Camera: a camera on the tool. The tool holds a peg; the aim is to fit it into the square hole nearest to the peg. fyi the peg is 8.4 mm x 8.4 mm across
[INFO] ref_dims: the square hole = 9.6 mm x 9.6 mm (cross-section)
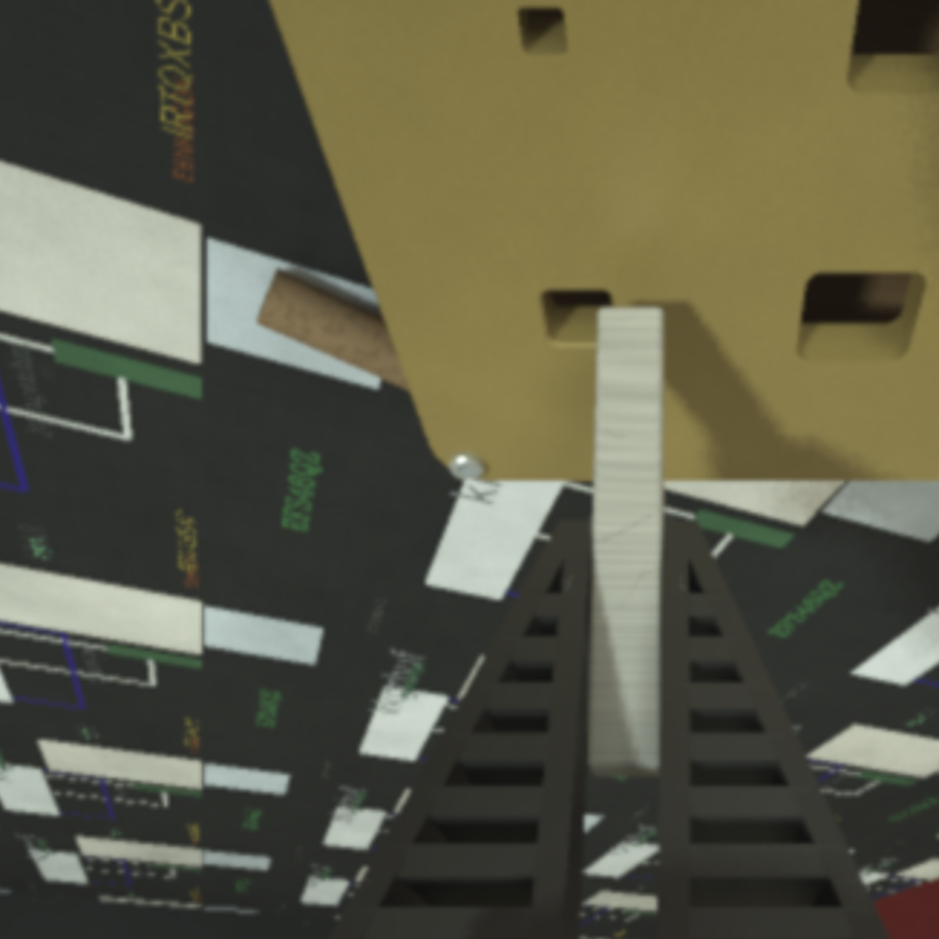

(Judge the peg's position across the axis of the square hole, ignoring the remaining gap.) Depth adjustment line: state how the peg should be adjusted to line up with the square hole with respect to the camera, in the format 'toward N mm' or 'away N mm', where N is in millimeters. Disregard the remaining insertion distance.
away 5.3 mm
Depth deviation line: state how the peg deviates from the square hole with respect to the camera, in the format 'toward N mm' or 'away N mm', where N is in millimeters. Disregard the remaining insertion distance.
toward 5.3 mm
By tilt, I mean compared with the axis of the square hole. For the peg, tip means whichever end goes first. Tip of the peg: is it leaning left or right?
Left.
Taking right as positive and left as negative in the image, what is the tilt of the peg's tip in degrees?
-2°
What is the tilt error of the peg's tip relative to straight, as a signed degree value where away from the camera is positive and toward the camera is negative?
-13°
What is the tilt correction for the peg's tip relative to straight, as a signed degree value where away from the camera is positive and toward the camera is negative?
+13°
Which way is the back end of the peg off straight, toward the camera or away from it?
Away from the camera, by 13°.
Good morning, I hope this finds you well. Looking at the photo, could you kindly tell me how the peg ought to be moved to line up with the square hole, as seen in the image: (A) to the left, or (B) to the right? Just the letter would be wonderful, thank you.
A
